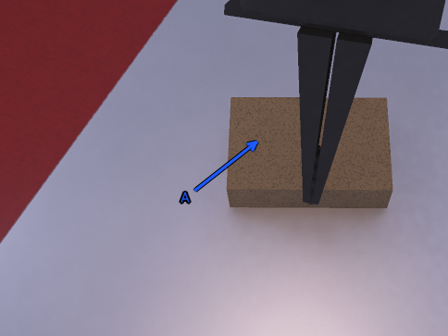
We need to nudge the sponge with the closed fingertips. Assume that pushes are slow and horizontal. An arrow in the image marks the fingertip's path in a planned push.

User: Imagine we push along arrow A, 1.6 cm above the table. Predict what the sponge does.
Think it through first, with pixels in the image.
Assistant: The push goes from [195, 189] to [256, 142].
In the image, it goes mostly right.
The center of mass is at [308, 152].
The push's line passes above the center of mass.
Pushing right, above the center of mass, turns it clockwise.
Answer: It slides, and turns clockwise by about 20° (seen from above).
